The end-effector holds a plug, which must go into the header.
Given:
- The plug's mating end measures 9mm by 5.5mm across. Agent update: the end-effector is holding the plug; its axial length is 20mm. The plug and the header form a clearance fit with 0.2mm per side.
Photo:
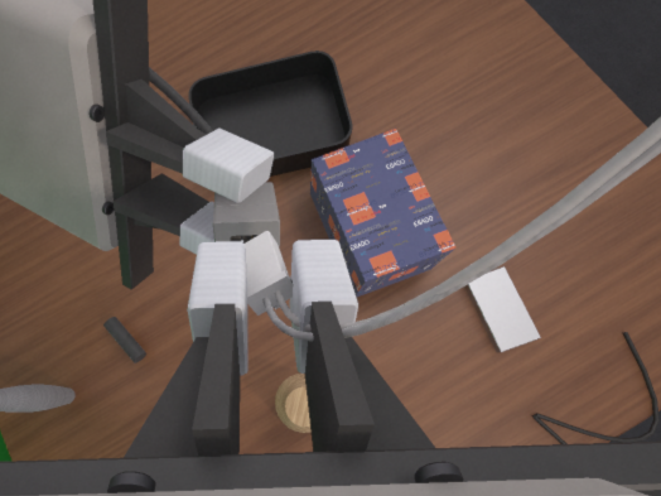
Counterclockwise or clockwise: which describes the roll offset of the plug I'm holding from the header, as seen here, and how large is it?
Counterclockwise, 29°.

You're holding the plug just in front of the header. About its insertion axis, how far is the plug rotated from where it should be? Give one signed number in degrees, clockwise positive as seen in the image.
-29°

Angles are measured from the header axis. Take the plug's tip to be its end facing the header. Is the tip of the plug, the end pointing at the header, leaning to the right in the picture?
No

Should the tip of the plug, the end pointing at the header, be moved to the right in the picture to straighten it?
Yes

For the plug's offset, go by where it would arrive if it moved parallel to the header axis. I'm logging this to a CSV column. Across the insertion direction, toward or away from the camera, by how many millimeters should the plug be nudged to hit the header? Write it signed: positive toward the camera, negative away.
-6.9

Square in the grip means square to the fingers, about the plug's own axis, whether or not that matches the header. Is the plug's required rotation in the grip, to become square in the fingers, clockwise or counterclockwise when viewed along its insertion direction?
Clockwise

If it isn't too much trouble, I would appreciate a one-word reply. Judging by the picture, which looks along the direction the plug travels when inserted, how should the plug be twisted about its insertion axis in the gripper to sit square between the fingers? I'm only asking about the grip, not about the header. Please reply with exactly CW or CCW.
CW

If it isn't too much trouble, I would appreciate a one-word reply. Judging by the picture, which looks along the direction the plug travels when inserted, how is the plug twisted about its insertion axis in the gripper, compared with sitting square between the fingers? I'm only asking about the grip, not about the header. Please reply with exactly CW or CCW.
CCW

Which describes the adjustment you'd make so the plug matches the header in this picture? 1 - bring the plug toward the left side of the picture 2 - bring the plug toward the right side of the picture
1
